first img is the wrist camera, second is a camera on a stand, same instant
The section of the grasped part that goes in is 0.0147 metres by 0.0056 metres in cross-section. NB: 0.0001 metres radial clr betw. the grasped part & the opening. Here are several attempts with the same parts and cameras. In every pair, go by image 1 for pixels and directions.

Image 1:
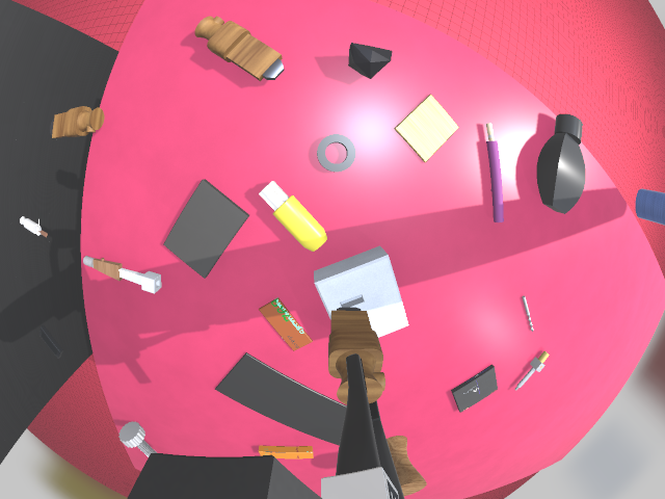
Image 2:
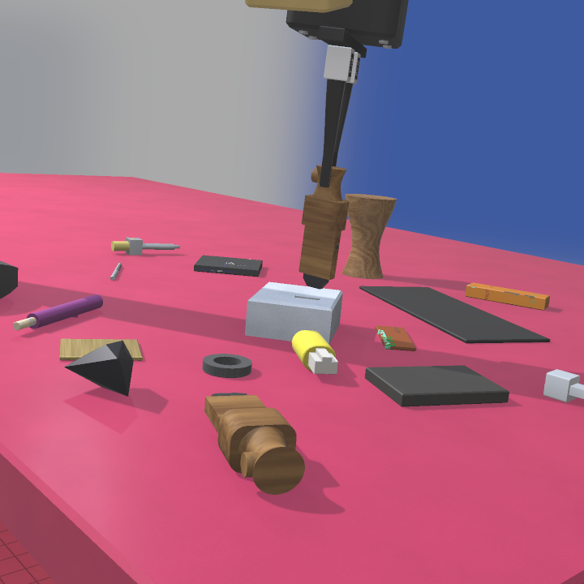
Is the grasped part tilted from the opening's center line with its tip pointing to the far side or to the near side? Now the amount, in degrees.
far side, 2.2°
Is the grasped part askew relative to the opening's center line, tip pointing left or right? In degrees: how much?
right, 3.1°
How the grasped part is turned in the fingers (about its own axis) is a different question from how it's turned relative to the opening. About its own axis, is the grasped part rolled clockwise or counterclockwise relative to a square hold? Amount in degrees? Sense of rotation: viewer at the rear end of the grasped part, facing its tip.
clockwise, 22.1°
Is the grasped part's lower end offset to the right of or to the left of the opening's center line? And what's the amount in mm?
left, 3.9 mm
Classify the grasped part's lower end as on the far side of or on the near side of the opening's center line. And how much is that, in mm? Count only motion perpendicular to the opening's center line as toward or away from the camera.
far side, 0.2 mm

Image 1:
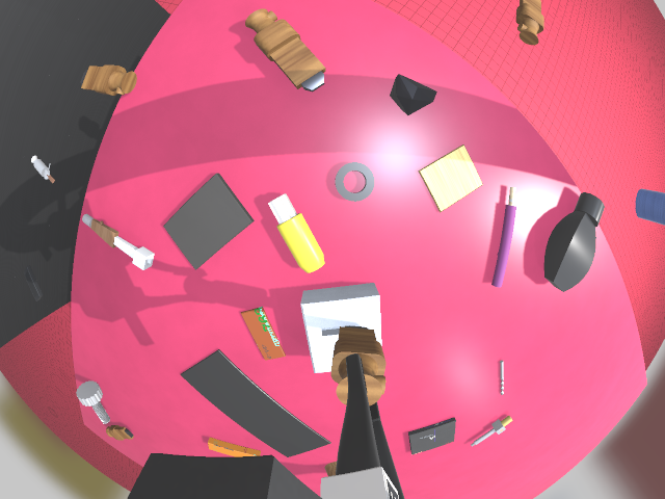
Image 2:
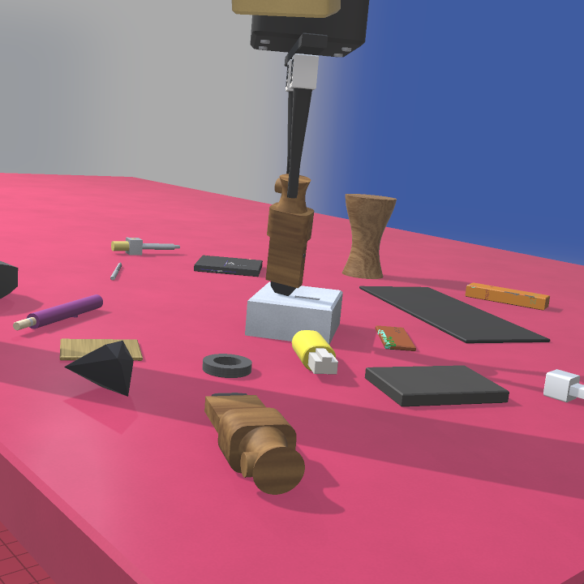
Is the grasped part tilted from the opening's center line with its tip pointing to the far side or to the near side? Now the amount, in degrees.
far side, 11.7°
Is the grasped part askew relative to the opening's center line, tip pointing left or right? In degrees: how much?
right, 3.3°
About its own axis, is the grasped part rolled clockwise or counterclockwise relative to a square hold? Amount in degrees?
clockwise, 25.4°
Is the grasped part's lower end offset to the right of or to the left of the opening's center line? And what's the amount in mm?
right, 15.1 mm
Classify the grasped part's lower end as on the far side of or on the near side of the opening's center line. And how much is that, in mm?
near side, 0.8 mm

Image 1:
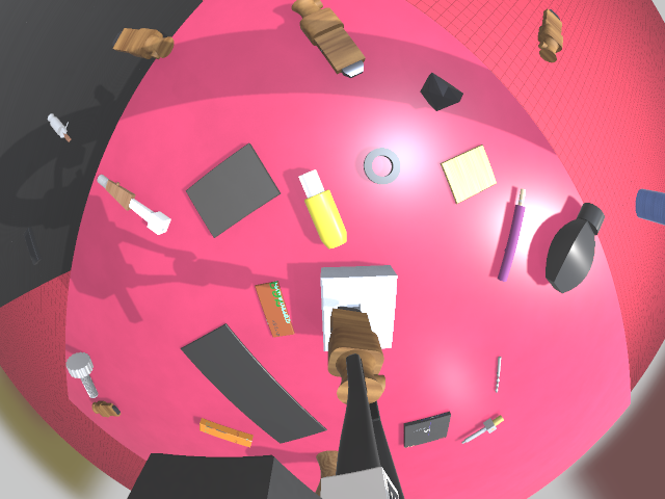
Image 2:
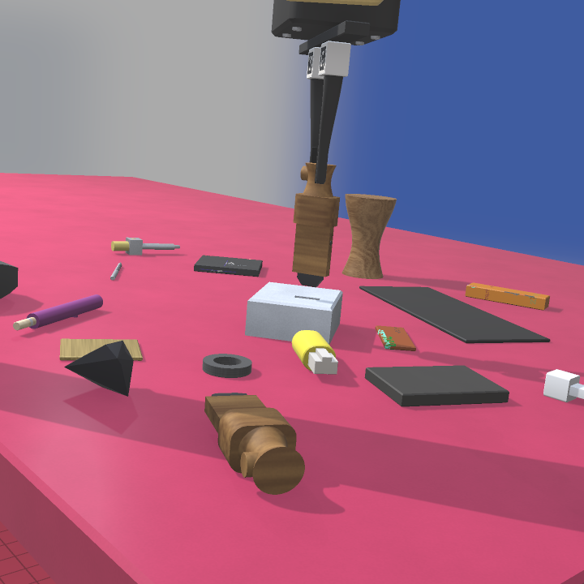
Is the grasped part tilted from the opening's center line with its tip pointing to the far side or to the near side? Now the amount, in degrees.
far side, 0.2°
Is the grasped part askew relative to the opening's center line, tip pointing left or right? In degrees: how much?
right, 0.1°
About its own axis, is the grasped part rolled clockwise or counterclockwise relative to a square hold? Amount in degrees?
clockwise, 31.6°
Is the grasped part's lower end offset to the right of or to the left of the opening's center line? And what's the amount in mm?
left, 0.6 mm
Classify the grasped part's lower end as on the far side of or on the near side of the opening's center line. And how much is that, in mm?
near side, 3.8 mm

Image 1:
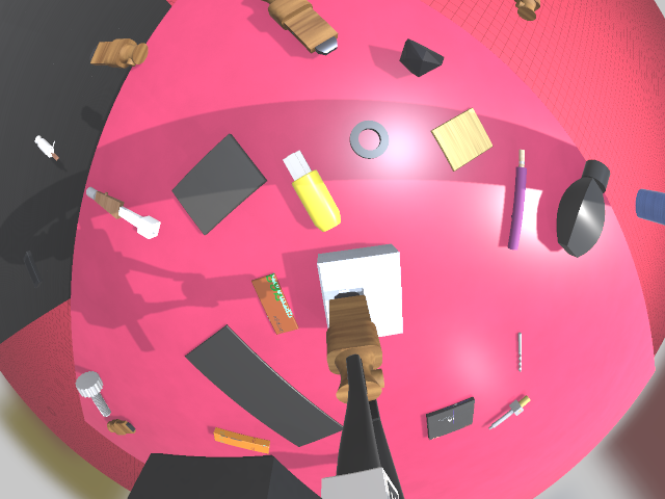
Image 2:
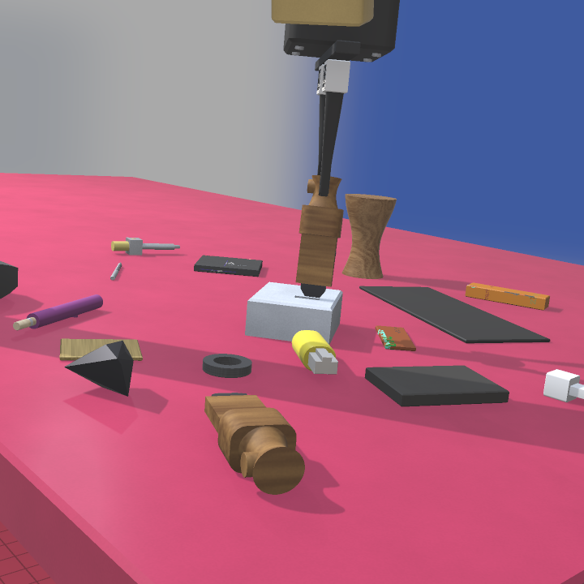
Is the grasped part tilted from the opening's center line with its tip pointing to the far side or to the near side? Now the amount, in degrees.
near side, 9.0°
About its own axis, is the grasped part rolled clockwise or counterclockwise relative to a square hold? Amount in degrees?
clockwise, 12.3°
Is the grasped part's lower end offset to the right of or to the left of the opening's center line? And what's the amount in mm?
left, 2.9 mm
